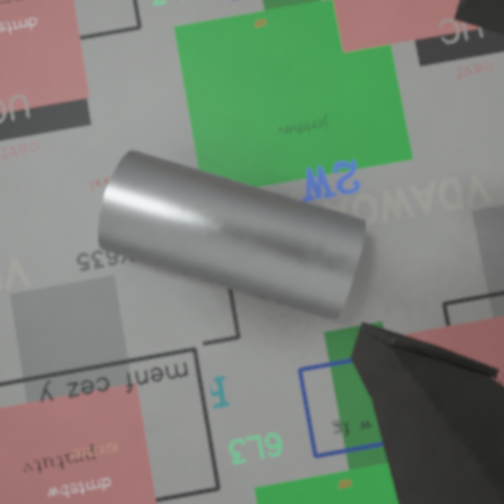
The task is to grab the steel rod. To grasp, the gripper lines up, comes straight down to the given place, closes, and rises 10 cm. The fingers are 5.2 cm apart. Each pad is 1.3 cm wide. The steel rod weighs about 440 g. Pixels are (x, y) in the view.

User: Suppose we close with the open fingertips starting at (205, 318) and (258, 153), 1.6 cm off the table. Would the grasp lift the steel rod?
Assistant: Yes
